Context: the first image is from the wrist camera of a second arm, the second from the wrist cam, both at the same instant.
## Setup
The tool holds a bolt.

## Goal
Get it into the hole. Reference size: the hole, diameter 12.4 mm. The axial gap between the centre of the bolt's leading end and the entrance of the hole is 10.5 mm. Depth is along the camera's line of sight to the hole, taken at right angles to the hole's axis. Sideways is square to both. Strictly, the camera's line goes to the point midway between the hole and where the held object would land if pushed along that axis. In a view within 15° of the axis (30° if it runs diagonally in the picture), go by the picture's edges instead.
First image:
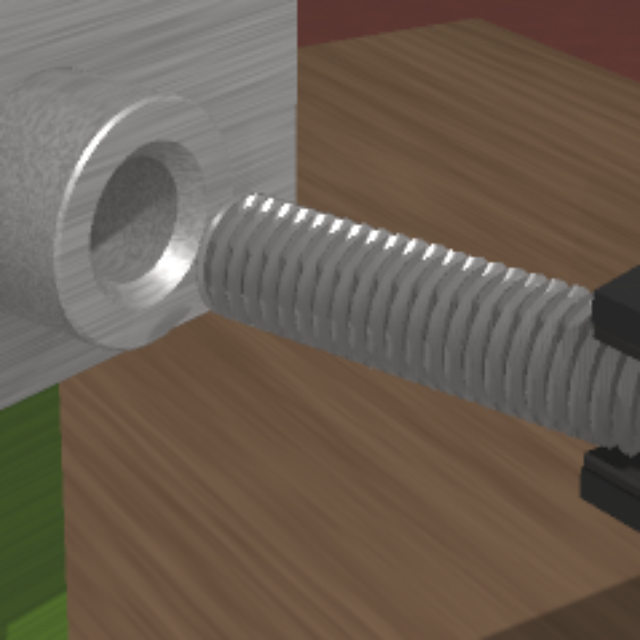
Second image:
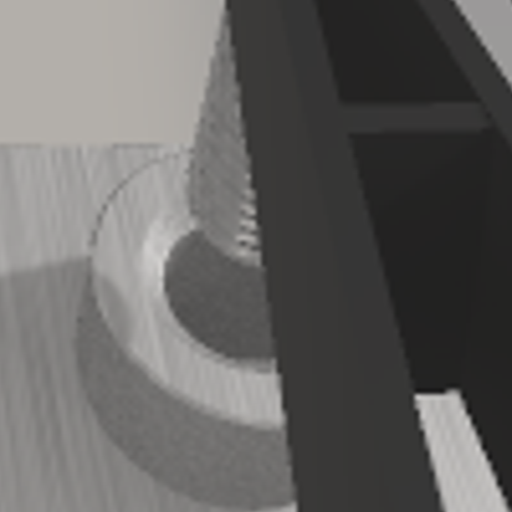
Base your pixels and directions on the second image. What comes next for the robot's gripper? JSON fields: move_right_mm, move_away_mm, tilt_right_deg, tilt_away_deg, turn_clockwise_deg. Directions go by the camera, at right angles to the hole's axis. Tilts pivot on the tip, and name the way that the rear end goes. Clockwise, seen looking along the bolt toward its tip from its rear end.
{"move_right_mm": 0.0, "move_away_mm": 0.0, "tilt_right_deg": 0, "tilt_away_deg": 0, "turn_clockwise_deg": 0}
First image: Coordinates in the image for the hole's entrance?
[150, 225]
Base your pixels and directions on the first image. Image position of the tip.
[234, 252]
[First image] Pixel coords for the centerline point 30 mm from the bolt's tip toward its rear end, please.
[517, 342]
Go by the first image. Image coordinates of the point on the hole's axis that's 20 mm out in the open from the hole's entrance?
[318, 279]
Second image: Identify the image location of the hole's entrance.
[241, 277]
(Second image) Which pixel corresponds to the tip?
[258, 205]
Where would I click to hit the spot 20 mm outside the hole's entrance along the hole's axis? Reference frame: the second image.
[276, 135]
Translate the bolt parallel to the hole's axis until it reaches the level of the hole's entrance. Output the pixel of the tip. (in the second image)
[240, 277]
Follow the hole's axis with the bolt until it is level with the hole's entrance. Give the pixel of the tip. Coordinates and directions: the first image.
[149, 225]
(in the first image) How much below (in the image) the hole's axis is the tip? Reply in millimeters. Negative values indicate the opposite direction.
0
